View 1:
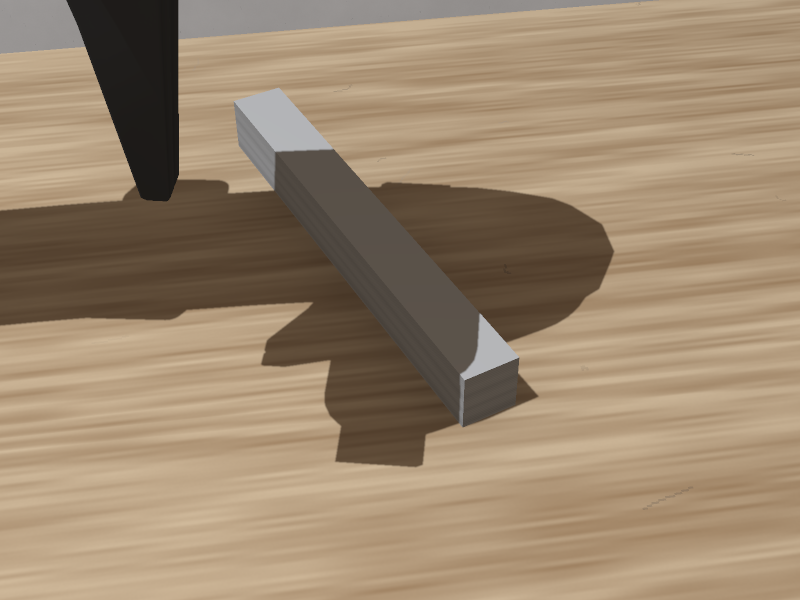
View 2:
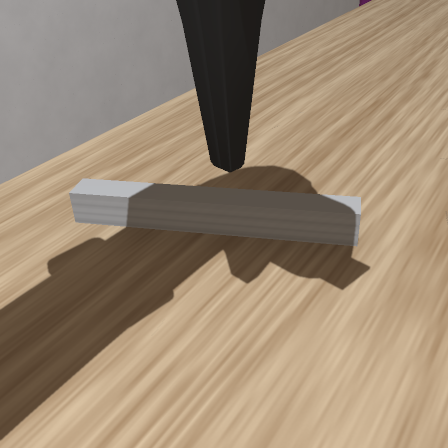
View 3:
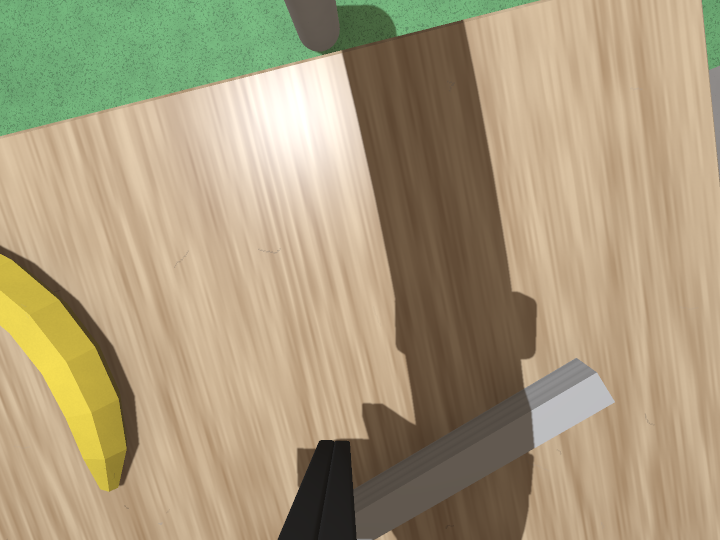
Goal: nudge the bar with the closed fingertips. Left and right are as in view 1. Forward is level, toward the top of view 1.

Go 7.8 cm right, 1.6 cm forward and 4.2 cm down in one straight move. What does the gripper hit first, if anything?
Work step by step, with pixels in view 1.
Path of the gripper's tip: (160, 190) to (463, 274)
Height above the table: 7.0 cm to 2.8 cm
Nothing is in the way.
Answer: Nothing
